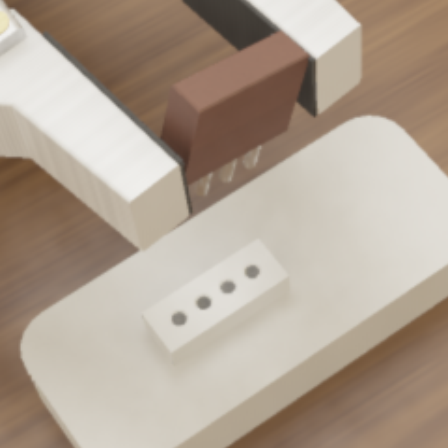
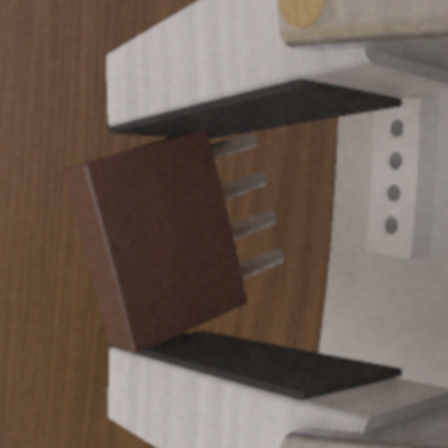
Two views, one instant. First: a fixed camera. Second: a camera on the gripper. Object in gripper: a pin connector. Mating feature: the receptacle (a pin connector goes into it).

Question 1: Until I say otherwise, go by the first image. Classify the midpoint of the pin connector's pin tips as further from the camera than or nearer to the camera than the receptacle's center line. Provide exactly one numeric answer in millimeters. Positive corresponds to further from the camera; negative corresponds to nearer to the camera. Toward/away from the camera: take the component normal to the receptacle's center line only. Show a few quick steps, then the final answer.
The first image: leading end at (213,184), receptacle at (215,294)
The second image: leading end at (266,197), receptacle at (393,176)
Let g be the gap along the axis, d the offset away from the first image's camera, and s the offset to the right in the first image
s ≈ 2.7 mm
In the first image it looks 16.8 mm out along the axis: 0.46 g + 0.89 d - 0.01 s = 16.8
In the second image it looks 16.3 mm out along the axis: 0.59 g - 0.73 d + 0.35 s = 16.3
Solving: g = 30.1 mm, d = 3.3 mm
So: +3.3
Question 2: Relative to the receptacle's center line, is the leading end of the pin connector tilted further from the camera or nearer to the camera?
nearer
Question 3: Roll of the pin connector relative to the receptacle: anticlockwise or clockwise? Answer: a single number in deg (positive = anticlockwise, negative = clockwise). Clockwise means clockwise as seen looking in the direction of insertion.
+7
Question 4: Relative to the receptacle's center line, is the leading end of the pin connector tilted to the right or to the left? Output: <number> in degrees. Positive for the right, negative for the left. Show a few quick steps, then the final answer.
Leading end at (213,184)
20 mm back along its center line: (235,95)
If it were straight, that would be at (201,110)
The difference has a component of 37.2 px to the right
At about 6.99 px/mm, that's 37.2 / 6.99 = 5.3 mm
Its tail end leans asin(5.3 / 20) = 15° that way, so its leading end points to the left
So: -15
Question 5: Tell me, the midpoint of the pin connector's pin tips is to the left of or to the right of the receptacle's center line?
right
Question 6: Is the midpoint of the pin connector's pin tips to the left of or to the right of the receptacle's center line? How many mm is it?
2.7 mm right
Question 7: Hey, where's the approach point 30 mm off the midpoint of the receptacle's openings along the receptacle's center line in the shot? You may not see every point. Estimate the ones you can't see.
(199,205)
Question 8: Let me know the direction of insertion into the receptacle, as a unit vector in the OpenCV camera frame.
[0.03, 0.47, 0.88]
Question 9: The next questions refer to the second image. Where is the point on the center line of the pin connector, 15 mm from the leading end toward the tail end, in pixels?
(173,232)
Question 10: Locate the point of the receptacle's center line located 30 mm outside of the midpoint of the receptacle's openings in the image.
(258,167)
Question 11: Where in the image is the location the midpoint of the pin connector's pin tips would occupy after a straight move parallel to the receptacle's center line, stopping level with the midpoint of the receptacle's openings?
(400,202)
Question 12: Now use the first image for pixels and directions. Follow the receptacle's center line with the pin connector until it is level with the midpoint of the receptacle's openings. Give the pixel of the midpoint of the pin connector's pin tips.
(227,275)
